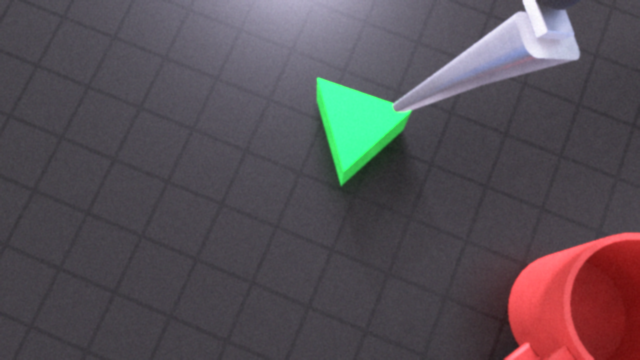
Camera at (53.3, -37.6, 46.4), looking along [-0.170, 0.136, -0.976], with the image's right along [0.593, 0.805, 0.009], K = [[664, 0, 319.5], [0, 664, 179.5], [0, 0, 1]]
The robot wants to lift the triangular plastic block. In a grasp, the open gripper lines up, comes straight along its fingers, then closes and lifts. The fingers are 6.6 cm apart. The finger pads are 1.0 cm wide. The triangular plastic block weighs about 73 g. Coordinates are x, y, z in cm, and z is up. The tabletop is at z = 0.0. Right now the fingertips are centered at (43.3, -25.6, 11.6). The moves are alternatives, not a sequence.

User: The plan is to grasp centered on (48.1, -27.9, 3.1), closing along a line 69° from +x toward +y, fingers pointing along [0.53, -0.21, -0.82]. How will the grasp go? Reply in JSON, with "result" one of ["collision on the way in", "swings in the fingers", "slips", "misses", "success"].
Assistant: {"result": "slips"}

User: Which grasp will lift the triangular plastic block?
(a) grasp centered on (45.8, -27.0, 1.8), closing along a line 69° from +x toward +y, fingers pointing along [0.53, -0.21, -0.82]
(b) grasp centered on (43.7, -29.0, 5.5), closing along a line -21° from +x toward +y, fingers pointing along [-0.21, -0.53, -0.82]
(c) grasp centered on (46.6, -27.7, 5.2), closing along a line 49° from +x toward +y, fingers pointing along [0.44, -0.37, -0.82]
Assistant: (a)

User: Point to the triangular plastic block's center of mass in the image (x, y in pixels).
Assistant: (355, 129)
